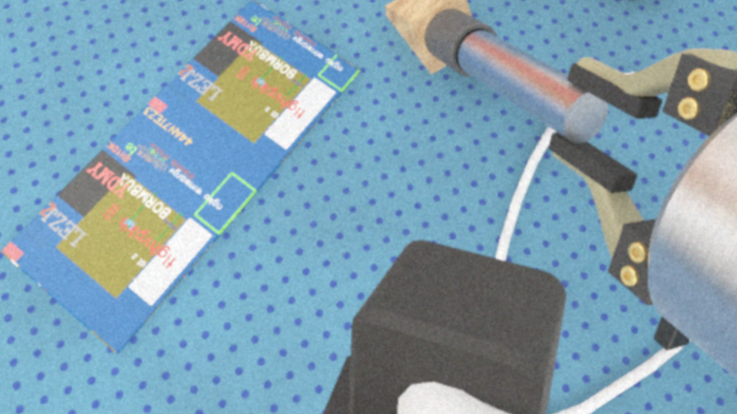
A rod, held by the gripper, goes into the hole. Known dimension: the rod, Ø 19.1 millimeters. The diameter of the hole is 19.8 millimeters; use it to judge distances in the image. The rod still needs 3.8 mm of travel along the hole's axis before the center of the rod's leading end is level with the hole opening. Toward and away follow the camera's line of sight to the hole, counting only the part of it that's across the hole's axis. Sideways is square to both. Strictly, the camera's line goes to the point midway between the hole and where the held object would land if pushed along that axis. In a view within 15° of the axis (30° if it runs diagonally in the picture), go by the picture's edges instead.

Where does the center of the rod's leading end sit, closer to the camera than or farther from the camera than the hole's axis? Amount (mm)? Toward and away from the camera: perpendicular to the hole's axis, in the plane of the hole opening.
closer, 1.3 mm
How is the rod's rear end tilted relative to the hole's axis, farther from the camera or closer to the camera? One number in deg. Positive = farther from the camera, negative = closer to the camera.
0
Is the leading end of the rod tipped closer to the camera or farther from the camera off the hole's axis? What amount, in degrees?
0 degrees
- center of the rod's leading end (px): (478, 52)
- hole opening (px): (475, 50)
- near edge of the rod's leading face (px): (462, 43)
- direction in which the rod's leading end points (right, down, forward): [-0.48, -0.38, 0.79]
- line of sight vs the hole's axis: 39 degrees
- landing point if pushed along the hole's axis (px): (473, 49)
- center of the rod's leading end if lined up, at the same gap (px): (480, 53)
